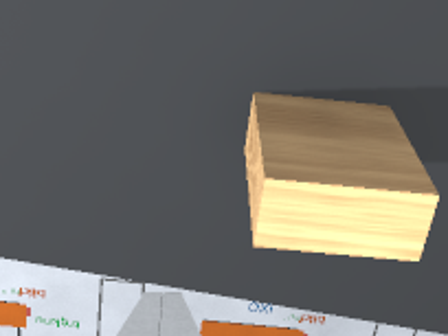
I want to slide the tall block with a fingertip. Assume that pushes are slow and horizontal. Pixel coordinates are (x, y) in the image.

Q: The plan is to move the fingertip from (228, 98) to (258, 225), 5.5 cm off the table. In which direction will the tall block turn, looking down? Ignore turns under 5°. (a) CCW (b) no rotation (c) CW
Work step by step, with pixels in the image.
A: In the image, it goes mostly down.
The center of mass is at (328, 169). Projected to the push's height, it's at (334, 188).
The push's line passes left of the center of mass.
Pushing down, left of the center of mass, turns it counterclockwise.
Answer: a
